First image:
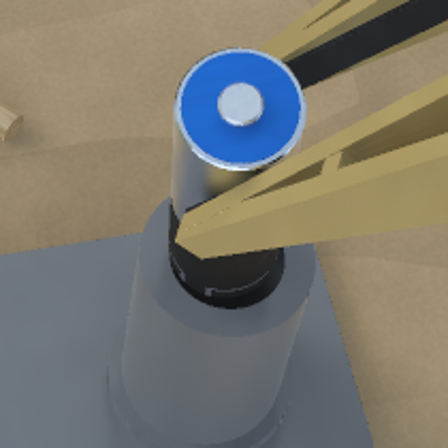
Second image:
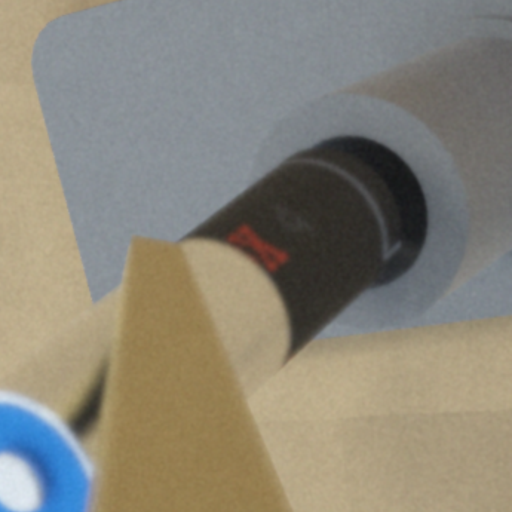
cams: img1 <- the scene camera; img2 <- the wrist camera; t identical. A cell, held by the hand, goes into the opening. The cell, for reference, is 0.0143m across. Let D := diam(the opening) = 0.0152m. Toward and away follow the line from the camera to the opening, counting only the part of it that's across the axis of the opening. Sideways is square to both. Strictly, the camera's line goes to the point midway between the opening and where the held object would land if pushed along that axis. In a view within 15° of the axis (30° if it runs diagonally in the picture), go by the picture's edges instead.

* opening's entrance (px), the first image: (227, 257)
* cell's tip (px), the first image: (223, 245)
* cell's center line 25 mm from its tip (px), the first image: (231, 183)
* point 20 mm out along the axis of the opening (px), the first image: (244, 182)
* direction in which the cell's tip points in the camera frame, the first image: [0.06, 0.35, 0.94]
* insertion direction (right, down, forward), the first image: [-0.02, 0.51, 0.86]
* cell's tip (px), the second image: (335, 215)
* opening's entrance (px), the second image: (354, 213)
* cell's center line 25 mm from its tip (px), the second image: (197, 331)
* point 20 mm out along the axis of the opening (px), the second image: (259, 265)
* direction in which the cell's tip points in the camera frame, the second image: [0.56, -0.43, 0.71]
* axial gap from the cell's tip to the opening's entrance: 2.5 mm
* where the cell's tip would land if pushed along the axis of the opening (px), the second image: (346, 209)
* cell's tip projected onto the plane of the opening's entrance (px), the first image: (221, 254)
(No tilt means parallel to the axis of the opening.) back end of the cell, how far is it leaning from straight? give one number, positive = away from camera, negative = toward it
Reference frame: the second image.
+8.7°
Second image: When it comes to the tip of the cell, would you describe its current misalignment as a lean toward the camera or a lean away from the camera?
Toward
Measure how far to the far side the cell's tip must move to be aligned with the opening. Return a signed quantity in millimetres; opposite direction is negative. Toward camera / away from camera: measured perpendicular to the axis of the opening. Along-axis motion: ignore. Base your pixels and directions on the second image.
-0.6
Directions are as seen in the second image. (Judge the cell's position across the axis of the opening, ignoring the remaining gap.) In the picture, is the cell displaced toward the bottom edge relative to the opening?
No
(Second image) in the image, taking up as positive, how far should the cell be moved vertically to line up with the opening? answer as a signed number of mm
-0.6 mm
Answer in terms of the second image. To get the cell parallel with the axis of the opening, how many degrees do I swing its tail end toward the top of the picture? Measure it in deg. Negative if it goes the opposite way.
+6.9
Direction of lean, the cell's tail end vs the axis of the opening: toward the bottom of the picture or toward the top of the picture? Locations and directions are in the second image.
down
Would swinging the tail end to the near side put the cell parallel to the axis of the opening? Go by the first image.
no
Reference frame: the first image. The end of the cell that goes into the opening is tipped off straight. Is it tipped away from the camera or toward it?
away
